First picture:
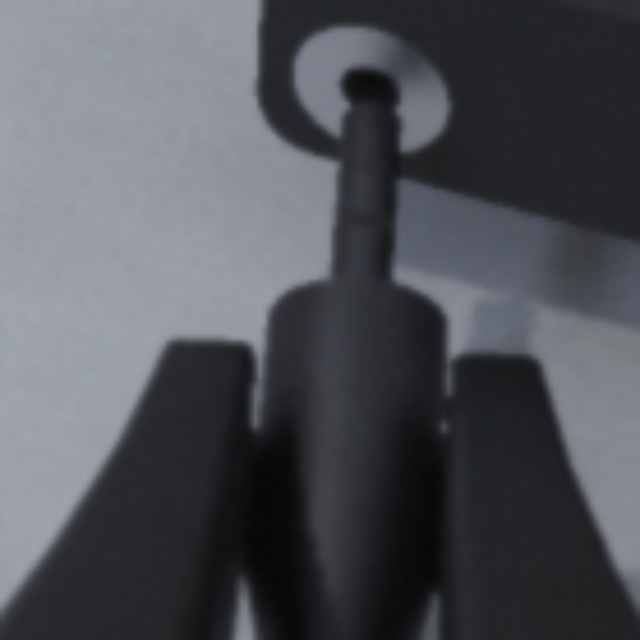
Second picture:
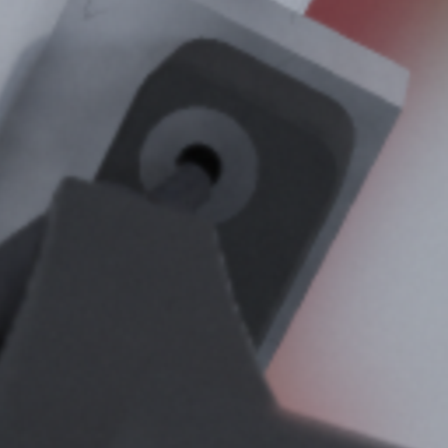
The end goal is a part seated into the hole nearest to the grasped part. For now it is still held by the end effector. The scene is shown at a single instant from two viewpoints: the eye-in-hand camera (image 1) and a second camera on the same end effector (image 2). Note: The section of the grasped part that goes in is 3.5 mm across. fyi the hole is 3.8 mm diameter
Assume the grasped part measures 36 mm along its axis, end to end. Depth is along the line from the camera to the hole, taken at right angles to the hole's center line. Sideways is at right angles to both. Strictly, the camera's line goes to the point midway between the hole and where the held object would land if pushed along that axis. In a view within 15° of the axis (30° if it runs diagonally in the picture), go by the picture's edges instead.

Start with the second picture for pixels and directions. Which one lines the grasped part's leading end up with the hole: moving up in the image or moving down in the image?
Up
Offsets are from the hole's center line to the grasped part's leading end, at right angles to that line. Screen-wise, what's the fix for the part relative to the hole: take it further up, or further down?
Take it further up on the screen.
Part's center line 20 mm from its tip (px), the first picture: (351, 423)
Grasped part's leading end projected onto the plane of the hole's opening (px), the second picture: (198, 178)
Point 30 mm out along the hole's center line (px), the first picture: (183, 476)
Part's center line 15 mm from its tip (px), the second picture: (106, 253)
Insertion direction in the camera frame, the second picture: [0.12, -0.11, 0.99]
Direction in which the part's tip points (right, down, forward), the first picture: [0.02, -0.79, 0.61]
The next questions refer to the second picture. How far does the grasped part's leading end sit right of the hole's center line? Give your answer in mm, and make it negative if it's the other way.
0
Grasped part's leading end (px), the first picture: (372, 113)
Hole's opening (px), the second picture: (198, 167)
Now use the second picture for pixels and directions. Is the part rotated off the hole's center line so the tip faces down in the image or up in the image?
Up
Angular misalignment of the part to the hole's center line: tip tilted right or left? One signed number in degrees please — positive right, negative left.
17
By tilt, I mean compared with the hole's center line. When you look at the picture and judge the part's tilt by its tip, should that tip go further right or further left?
The tip should go further left.
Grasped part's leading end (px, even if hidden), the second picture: (194, 183)
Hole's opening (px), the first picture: (370, 90)
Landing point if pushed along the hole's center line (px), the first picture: (384, 88)
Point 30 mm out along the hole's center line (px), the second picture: (135, 257)
